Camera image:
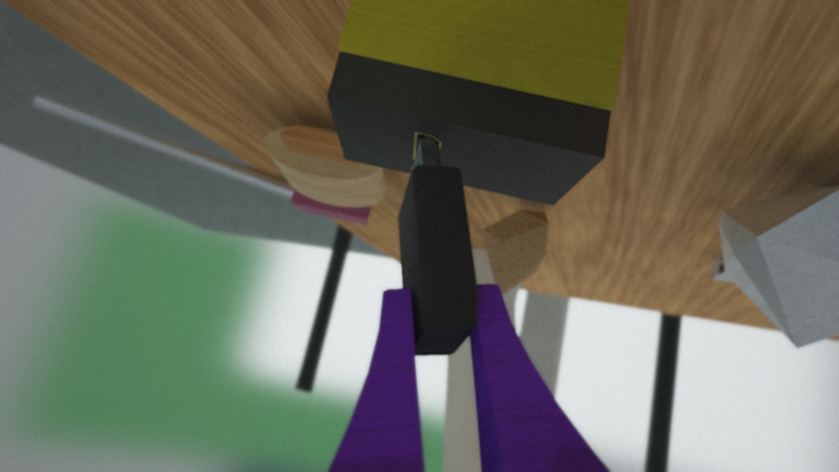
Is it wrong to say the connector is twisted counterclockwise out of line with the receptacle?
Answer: Yes
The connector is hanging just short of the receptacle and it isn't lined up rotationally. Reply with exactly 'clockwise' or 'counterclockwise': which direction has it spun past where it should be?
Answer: clockwise
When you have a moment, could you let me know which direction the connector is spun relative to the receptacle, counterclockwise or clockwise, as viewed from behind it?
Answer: Clockwise
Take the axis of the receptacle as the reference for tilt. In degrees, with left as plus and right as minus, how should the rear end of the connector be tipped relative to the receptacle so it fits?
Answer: +15°
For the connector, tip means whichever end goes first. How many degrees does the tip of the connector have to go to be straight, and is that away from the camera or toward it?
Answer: 18°, toward the camera
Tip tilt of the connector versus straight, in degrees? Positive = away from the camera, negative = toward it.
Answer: +18°
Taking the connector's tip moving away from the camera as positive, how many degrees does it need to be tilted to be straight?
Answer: -18°
